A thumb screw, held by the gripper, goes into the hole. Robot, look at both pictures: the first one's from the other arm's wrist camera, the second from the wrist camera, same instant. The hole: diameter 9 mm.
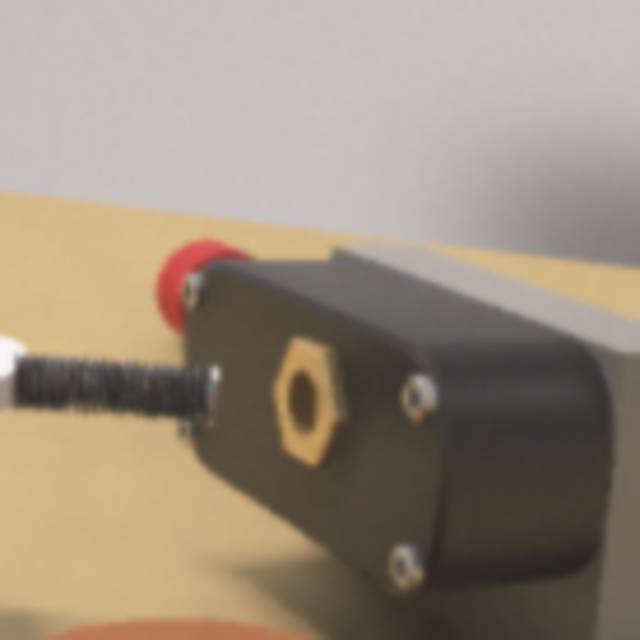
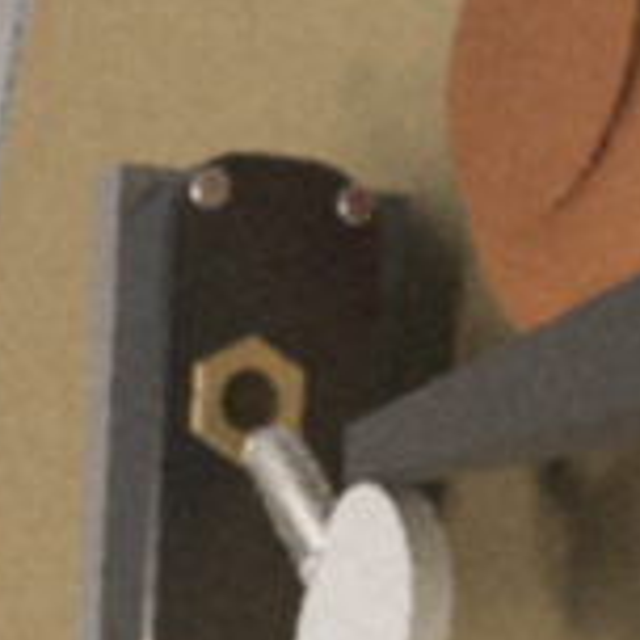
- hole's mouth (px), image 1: (302, 403)
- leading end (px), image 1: (216, 396)
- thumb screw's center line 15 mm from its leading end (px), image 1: (99, 387)
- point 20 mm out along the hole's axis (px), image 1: (158, 411)
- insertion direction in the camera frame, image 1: [0.85, -0.06, 0.52]
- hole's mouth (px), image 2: (251, 400)
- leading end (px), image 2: (273, 449)
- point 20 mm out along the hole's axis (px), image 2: (307, 406)
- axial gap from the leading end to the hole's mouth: 9.5 mm
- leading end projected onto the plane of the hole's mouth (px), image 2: (248, 445)
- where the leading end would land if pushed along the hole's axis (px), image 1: (282, 392)
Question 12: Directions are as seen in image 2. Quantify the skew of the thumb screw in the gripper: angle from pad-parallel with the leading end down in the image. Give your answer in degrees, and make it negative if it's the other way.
-38.9
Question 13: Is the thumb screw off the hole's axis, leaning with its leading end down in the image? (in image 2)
no
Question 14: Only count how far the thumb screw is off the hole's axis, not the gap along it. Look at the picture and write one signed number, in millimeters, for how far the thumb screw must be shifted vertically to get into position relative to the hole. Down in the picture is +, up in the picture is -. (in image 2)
-5.9 mm
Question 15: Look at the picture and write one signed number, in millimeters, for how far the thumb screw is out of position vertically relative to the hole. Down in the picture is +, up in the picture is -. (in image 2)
+5.9 mm
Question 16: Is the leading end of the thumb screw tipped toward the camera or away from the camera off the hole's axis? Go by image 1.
toward
